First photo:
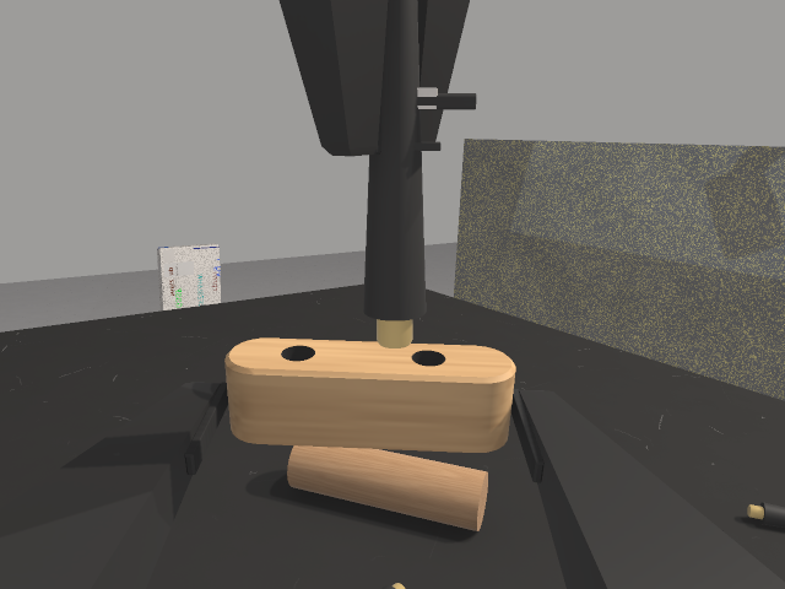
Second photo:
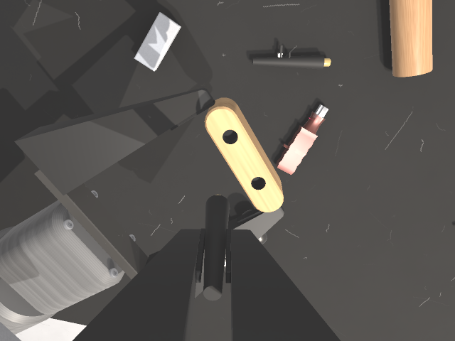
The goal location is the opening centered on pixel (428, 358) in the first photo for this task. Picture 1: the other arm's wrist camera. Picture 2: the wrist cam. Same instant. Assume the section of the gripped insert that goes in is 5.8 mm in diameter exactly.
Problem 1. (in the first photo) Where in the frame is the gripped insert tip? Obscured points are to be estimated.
(394, 342)

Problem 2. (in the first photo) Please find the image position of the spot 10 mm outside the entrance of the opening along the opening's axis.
(431, 310)

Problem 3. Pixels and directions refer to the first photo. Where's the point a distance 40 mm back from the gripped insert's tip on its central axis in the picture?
(395, 78)

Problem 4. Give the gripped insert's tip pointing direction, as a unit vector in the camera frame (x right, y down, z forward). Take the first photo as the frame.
[0.00, 0.96, 0.29]

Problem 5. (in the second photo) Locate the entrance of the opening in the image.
(258, 183)

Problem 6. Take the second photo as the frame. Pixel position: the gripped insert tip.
(218, 199)

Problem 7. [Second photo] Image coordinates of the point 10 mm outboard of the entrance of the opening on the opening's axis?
(258, 194)

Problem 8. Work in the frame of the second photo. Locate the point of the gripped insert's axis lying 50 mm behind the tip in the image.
(213, 276)

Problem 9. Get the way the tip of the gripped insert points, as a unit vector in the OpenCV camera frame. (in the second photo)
[0.00, -0.37, 0.93]

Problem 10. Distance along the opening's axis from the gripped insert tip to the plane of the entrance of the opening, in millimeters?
11 mm

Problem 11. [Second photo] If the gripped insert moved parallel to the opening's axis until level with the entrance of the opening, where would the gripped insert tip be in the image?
(220, 187)

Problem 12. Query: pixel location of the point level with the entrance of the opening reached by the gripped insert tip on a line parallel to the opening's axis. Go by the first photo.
(392, 402)

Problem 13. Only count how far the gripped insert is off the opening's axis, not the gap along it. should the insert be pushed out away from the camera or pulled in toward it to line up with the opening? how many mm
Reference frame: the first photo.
pushed out away from the camera, 16 mm

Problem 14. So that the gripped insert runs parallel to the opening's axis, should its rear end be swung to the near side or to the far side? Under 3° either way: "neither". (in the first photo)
near side

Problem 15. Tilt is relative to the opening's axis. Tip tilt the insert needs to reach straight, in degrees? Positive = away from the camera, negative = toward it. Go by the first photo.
+5°

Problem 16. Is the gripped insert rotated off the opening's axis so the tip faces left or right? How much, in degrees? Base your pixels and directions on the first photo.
right, 1°
